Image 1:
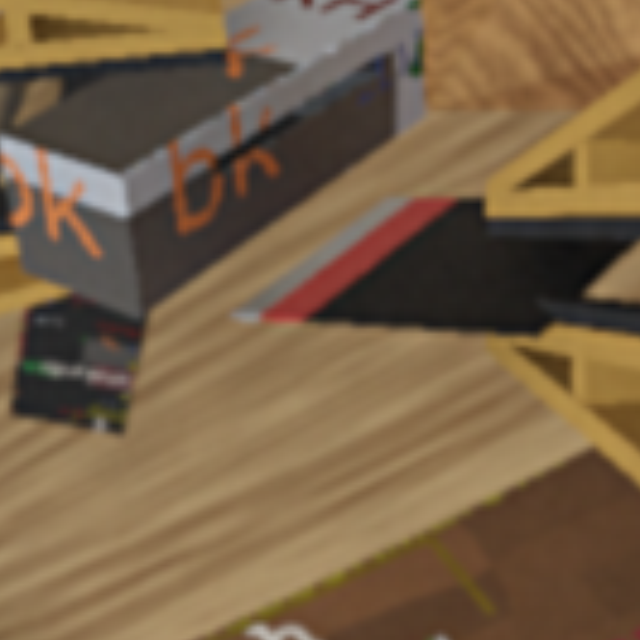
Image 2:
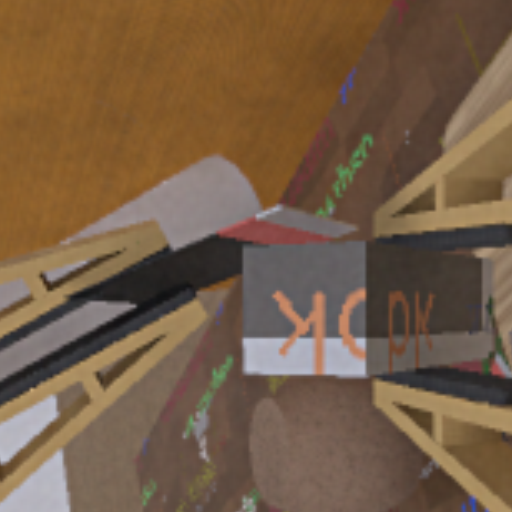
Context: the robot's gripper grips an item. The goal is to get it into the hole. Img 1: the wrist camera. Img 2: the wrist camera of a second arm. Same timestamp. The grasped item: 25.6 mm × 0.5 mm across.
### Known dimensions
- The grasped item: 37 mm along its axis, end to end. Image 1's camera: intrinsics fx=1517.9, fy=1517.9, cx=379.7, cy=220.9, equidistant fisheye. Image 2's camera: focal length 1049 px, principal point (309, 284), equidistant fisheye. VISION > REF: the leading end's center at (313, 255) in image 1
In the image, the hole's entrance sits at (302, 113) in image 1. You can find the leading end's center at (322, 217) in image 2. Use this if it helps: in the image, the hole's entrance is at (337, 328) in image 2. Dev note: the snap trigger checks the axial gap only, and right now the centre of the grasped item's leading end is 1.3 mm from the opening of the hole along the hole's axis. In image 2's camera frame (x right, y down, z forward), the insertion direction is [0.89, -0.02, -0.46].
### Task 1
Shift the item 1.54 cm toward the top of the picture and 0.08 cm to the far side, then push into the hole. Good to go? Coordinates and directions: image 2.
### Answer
No. That move goes the wrong way. Tilt the item's tail end 18 degrees toward the top of the picture and 4 degrees to the far side, pivoting on its leading end. Move the item 1.54 cm toward the bottom of the picture and 0.08 cm to the far side. Then push it straight in.
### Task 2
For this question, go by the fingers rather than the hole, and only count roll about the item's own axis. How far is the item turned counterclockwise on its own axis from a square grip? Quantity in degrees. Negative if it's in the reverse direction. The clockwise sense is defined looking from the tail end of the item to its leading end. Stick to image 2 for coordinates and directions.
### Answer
28
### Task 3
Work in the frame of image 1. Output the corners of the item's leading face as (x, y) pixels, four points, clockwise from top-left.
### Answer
(235, 310), (383, 200), (384, 204), (236, 315)
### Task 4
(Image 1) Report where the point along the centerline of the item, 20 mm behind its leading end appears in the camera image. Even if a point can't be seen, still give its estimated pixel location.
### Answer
(464, 259)
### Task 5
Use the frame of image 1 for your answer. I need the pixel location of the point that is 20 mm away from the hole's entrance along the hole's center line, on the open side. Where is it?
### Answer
(474, 161)
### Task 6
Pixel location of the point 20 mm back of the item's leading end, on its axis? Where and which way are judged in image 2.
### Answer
(204, 265)
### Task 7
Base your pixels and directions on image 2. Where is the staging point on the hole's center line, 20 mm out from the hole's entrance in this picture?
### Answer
(215, 328)
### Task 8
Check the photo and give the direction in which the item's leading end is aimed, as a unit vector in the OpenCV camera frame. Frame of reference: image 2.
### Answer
[0.86, -0.32, -0.39]
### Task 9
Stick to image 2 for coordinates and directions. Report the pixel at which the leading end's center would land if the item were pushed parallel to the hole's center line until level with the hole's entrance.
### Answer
(331, 217)
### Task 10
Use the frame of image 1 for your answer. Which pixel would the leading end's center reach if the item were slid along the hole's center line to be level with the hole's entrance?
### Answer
(303, 251)
